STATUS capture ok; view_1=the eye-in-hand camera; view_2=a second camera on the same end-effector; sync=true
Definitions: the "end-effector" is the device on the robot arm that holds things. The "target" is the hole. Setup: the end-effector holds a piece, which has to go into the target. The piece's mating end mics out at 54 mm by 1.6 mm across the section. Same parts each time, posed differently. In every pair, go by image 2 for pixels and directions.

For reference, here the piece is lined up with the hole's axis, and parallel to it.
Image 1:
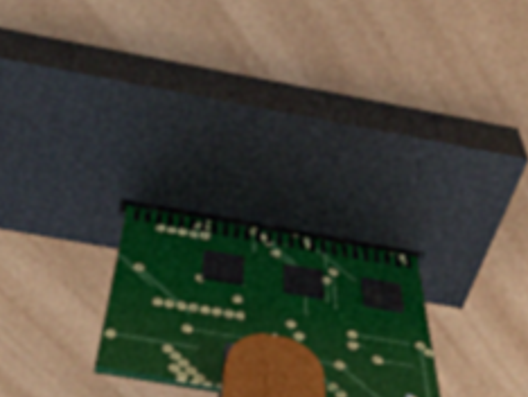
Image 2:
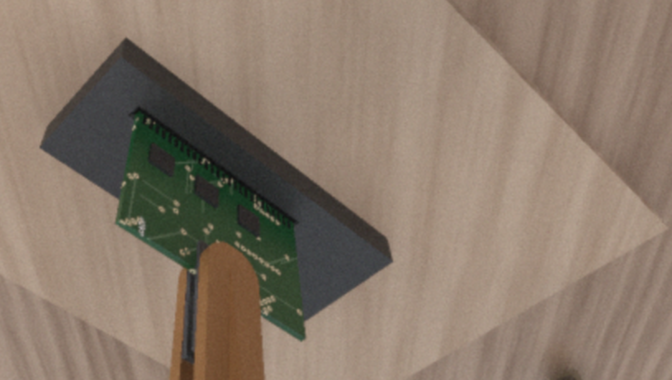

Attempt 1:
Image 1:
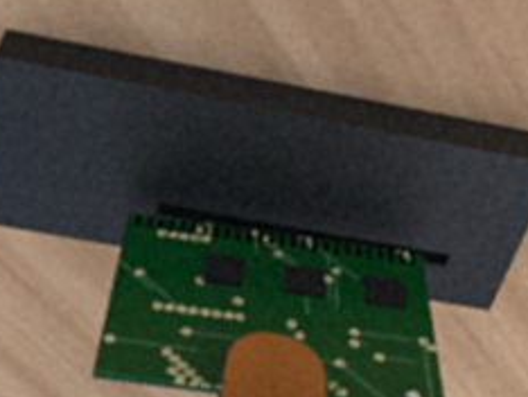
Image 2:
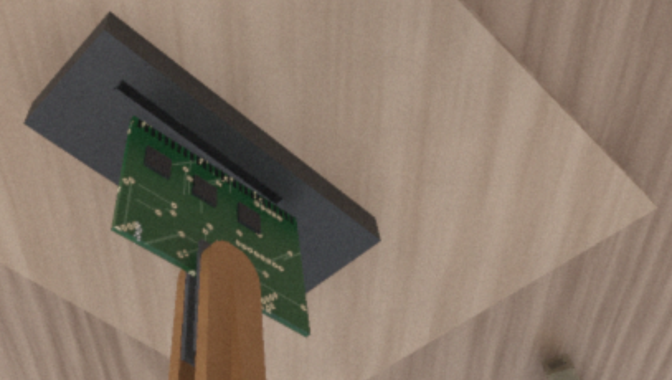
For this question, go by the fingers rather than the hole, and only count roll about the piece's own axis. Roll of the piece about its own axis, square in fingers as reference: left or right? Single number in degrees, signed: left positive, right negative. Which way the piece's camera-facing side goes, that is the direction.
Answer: 3.2

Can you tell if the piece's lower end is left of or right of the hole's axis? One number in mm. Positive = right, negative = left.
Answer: 3.7

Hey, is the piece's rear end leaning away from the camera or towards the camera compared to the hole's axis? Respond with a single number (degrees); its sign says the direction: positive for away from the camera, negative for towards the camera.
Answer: 0.8

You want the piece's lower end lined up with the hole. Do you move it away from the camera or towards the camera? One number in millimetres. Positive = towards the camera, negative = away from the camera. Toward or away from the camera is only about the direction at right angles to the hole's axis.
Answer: 4.9

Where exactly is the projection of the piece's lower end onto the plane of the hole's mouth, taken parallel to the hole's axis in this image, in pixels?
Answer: (217, 164)

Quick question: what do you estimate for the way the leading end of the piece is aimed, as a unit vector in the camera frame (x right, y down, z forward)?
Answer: [0.01, -0.63, 0.77]

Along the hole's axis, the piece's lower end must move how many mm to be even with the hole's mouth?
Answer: 3.0 mm
